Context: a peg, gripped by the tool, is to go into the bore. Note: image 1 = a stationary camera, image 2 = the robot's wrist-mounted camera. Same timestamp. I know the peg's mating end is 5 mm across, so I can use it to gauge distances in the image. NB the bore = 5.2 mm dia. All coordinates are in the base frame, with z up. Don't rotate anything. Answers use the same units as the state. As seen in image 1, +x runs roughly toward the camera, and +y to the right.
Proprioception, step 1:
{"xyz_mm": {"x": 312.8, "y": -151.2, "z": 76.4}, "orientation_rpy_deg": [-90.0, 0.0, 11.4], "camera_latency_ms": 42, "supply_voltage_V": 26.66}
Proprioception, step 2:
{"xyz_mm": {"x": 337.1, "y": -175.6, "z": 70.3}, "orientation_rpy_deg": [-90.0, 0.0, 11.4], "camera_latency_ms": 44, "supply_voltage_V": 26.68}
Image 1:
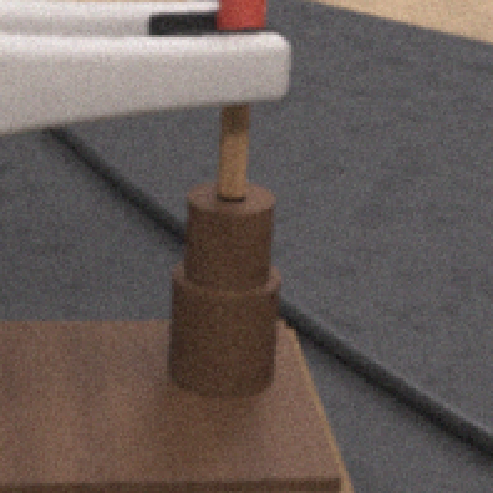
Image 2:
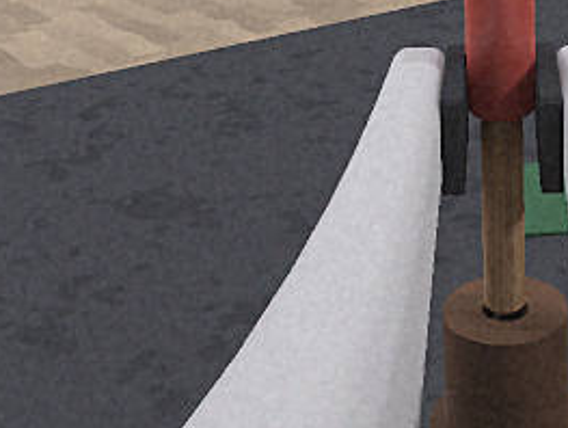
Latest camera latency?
44 ms

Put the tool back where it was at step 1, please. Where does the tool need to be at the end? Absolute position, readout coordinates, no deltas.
{"x": 312.8, "y": -151.2, "z": 76.4}
